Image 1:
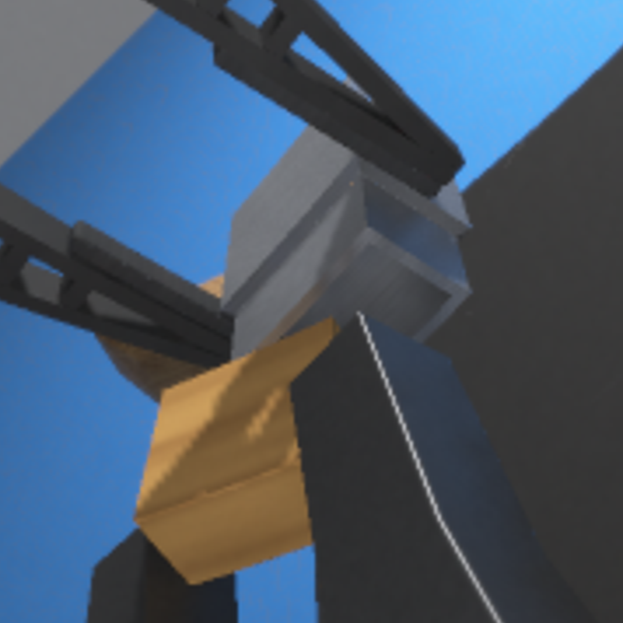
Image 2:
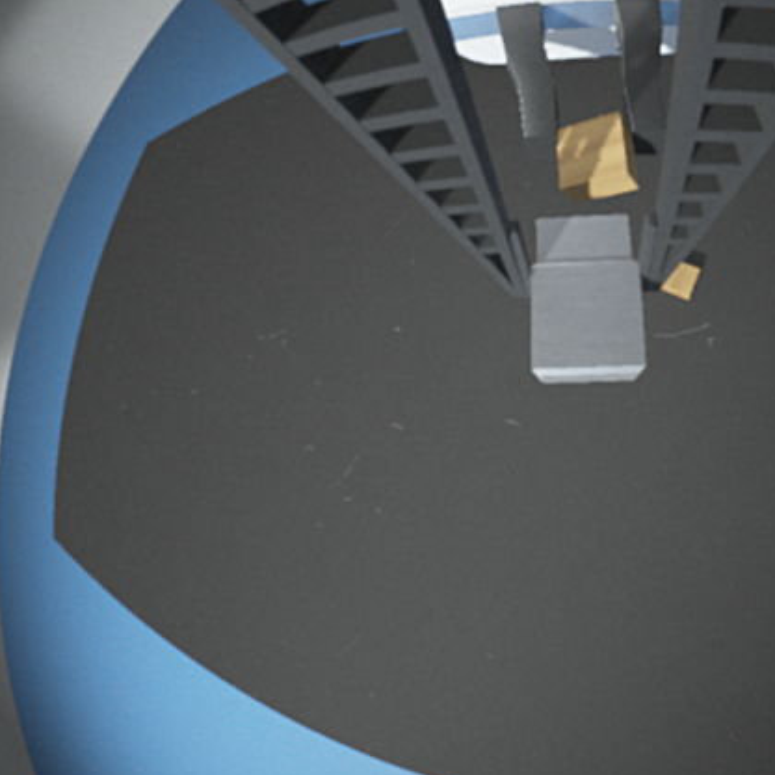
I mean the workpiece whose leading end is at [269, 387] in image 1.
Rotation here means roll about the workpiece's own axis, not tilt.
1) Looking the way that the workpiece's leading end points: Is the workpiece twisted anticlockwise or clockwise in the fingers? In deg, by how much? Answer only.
clockwise, 23°

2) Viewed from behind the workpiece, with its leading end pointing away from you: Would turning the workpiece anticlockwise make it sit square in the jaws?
yes

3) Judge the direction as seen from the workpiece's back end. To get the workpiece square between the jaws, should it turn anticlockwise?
yes
